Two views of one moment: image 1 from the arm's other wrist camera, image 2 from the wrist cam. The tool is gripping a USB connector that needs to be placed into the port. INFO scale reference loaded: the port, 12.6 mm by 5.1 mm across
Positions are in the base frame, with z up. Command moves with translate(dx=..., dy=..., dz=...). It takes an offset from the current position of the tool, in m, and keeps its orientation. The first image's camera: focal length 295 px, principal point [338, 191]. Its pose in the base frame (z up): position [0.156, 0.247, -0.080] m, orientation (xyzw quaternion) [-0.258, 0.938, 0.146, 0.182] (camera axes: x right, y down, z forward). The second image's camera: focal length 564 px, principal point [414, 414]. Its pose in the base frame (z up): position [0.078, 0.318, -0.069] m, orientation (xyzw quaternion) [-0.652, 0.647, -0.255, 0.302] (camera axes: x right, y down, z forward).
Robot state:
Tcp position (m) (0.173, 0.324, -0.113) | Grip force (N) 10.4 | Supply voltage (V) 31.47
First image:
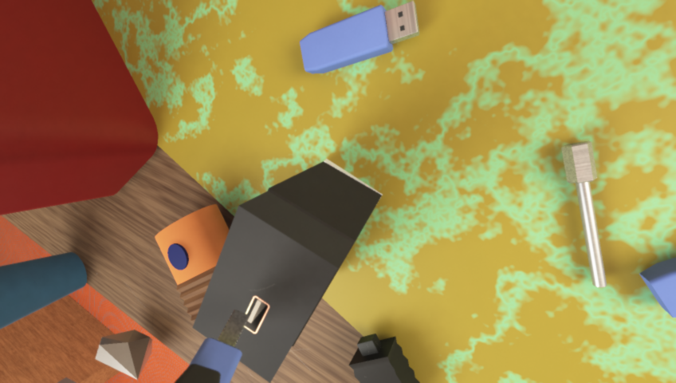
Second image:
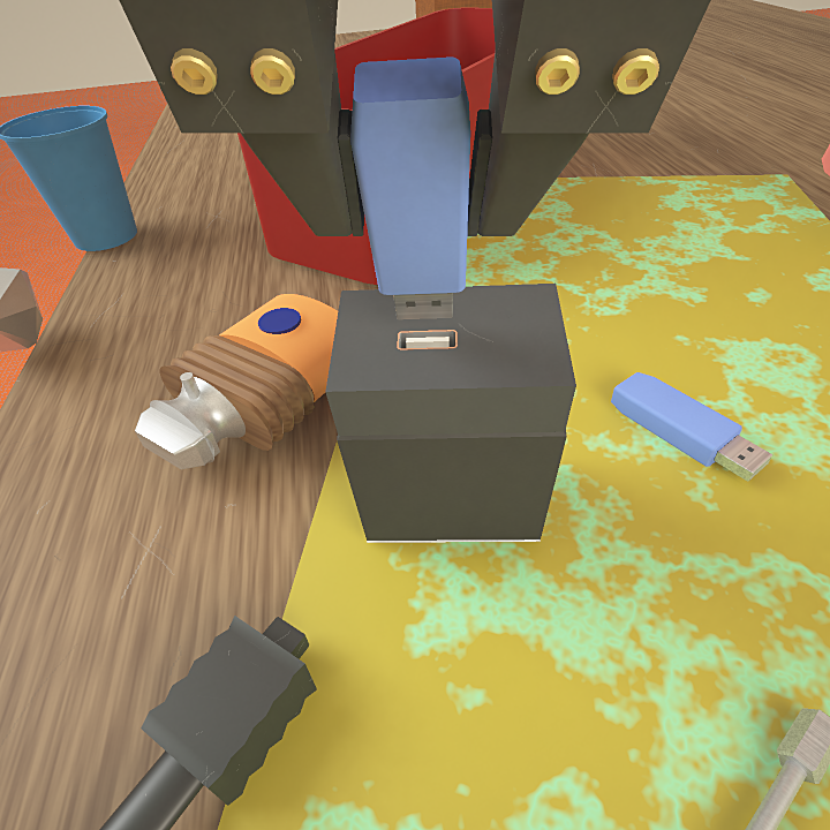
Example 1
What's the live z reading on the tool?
-0.113 m
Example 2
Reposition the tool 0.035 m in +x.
translate(dx=0.035, dy=0.000, dz=0.000)
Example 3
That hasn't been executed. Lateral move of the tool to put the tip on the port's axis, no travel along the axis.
translate(dx=-0.002, dy=0.000, dz=0.000)
